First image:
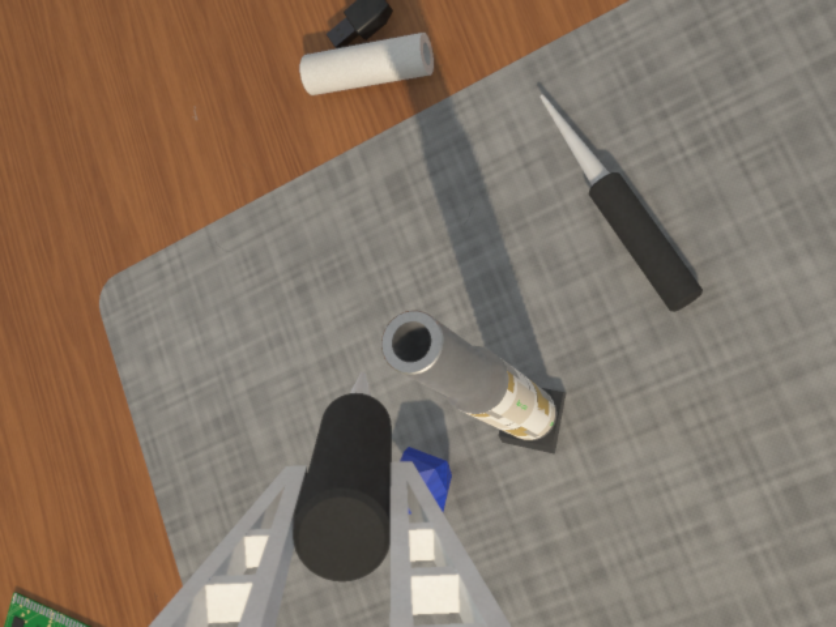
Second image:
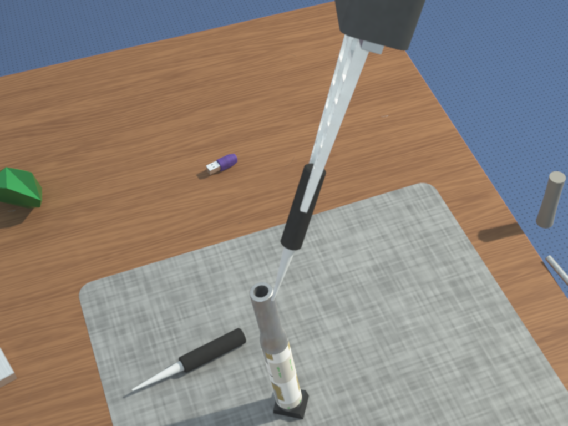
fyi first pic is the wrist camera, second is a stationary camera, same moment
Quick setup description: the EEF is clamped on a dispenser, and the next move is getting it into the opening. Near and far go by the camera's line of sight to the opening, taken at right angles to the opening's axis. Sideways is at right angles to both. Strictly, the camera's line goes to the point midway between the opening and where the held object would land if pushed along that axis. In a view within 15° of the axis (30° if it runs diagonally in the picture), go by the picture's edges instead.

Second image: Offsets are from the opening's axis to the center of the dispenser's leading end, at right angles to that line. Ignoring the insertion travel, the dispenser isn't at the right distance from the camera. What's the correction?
Move it farther from the camera.

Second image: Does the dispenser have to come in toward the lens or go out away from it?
out

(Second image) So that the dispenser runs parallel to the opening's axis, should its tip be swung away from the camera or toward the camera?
away

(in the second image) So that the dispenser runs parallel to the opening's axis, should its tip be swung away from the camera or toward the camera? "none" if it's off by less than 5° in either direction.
away
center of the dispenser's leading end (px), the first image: (362, 375)
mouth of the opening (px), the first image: (411, 341)
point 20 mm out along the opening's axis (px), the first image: (384, 325)
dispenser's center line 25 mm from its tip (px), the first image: (359, 400)
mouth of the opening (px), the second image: (261, 291)
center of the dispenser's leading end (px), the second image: (272, 300)
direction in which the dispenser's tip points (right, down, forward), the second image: [-0.27, 0.85, 0.46]
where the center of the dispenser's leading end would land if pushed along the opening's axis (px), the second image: (273, 303)
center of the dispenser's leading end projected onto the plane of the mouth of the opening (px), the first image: (368, 378)

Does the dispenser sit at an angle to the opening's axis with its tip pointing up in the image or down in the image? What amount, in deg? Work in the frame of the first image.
11° up

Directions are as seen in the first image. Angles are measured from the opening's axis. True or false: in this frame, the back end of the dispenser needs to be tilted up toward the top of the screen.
True
